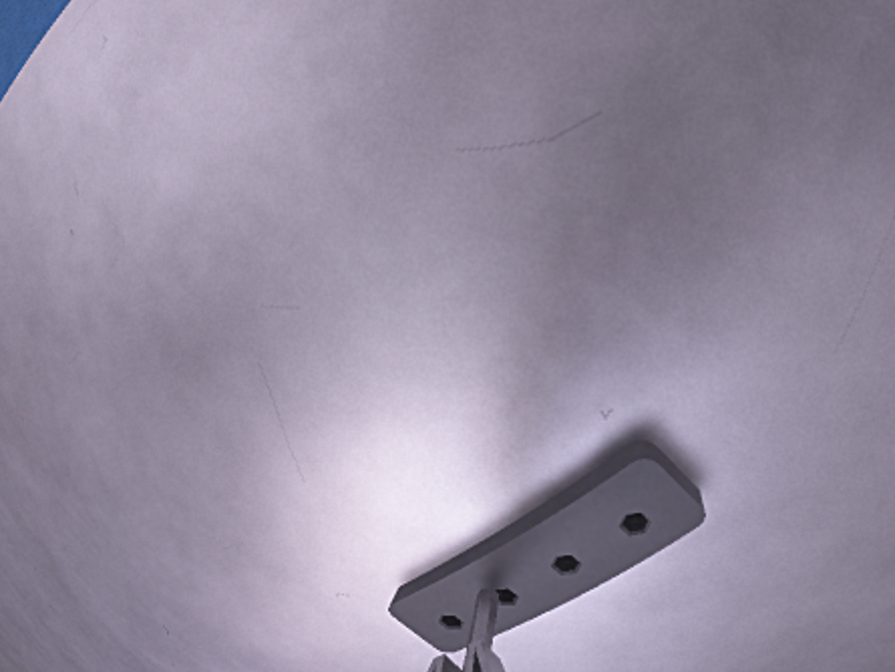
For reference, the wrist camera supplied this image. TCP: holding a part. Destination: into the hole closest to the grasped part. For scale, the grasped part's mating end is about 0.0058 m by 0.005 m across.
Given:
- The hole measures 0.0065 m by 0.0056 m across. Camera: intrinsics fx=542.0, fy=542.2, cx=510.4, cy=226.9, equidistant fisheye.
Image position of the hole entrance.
[504, 597]

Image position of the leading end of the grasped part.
[488, 594]

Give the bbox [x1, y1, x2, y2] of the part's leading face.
[477, 587, 498, 600]

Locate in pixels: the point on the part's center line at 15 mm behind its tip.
[481, 632]

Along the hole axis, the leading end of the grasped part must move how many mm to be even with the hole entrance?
2 mm

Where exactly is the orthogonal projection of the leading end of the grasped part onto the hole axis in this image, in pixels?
[503, 603]

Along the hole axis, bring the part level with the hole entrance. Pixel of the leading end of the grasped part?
[490, 588]

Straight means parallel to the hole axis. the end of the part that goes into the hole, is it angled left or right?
left

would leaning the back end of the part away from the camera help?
yes

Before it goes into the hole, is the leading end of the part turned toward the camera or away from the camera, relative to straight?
away

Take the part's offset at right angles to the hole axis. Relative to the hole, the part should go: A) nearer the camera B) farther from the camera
B

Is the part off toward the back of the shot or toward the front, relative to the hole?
Toward the front

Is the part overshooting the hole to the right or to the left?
left

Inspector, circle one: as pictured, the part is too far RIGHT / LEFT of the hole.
Left

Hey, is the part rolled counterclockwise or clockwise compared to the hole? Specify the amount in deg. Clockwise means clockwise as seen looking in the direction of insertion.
Can't tell exactly from this view: somewhere between 34 degrees clockwise and 1 degree counterclockwise. I'd look again from closer, or from another side.

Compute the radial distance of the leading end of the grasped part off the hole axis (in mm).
5 mm
